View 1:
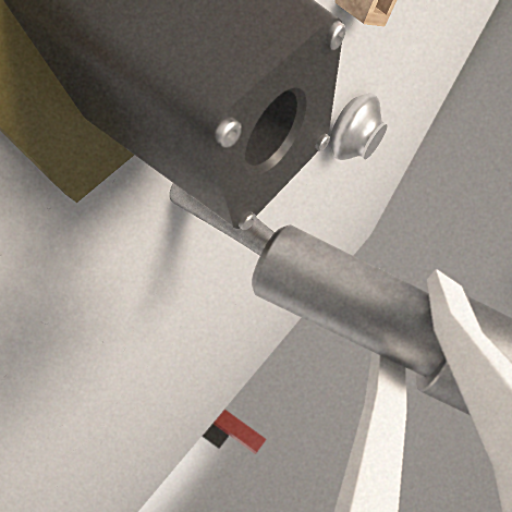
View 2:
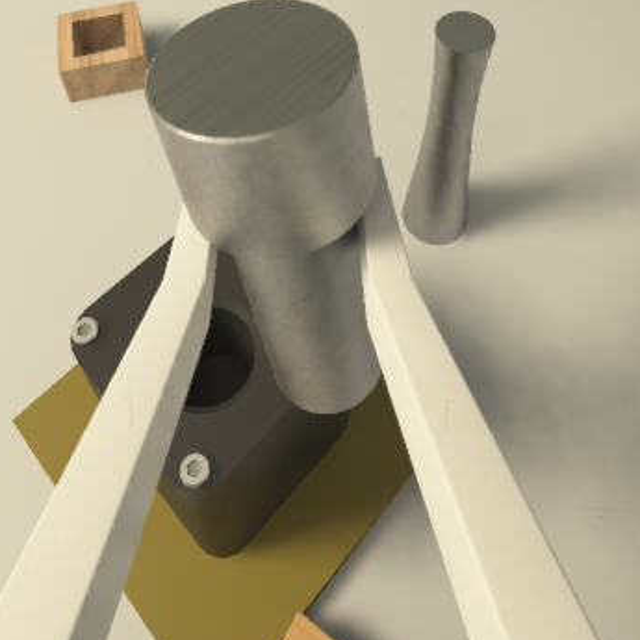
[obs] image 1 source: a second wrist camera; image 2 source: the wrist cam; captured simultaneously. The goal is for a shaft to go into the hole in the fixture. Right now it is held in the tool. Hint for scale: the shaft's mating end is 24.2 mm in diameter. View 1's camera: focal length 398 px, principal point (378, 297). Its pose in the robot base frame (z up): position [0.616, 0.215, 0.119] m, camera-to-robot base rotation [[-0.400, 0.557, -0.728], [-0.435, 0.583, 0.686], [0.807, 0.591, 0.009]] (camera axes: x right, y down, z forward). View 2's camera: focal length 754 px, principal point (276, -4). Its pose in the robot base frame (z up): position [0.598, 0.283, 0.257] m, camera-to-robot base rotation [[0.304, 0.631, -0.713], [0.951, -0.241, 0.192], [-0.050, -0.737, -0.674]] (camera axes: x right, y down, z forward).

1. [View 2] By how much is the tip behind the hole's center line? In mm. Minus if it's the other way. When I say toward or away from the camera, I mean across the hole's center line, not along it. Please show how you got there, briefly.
View 2: tip at (328, 361), hole at (205, 351)
View 1: tip at (268, 257), hole at (277, 133)
Let g be the gap along the axis, d the offset away from view 2's camera, and s the offset to the right in view 2
s ≈ 27.8 mm
In view 2 it looks -10.6 mm out along the axis: 0.4 g + 0.9 d - 0.15 s = -10.6
In view 1 it looks 16.2 mm out along the axis: 0.92 g + 0.36 d + 0.17 s = 16.2
Solving: g = 18.5 mm, d = -15.4 mm
Final answer: -15.4
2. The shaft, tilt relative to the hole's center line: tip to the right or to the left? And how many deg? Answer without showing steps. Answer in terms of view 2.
right, 6°
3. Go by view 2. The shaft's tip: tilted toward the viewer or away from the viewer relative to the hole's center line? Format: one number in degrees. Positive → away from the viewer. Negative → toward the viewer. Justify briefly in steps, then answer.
If it were straight, the shaft would be seen about 22° from end-on
It's seen about 30° from end-on
Its tail end leans 30 - 22 = 8° away from the viewer, so its tip points toward the viewer
Final answer: -8
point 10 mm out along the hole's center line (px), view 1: (304, 153)
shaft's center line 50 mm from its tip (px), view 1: (413, 328)
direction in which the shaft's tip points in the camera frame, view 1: [-0.90, -0.44, -0.07]
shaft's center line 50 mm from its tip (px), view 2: (289, 214)
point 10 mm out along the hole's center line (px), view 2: (200, 333)
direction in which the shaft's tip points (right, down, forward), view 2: [0.18, 0.81, 0.56]
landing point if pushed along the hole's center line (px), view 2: (328, 394)
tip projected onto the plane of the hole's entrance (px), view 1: (218, 221)
